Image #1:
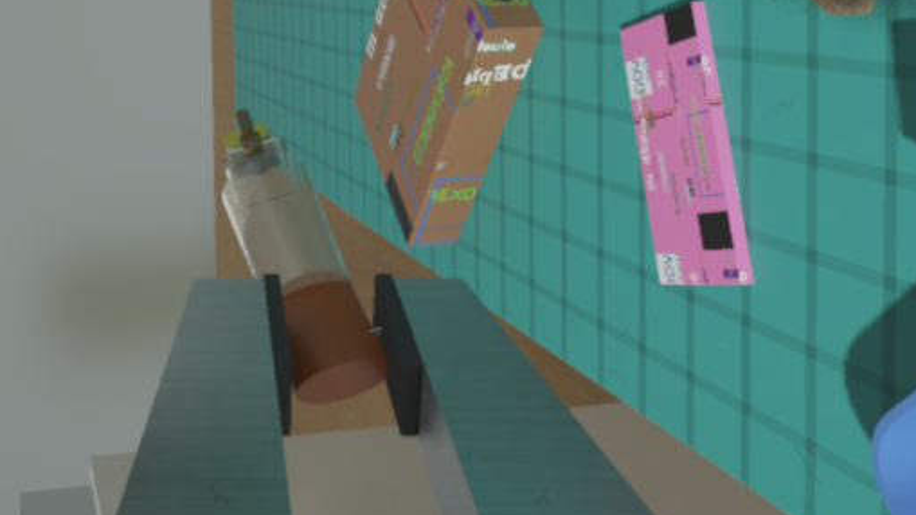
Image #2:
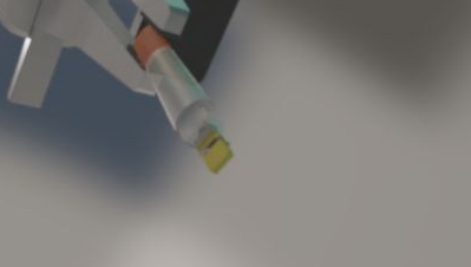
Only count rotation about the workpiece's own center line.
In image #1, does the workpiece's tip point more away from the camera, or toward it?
Away

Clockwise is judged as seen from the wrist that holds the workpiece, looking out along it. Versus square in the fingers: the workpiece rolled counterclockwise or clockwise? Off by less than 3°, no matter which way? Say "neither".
Counterclockwise

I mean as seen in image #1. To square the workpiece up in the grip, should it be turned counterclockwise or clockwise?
Clockwise
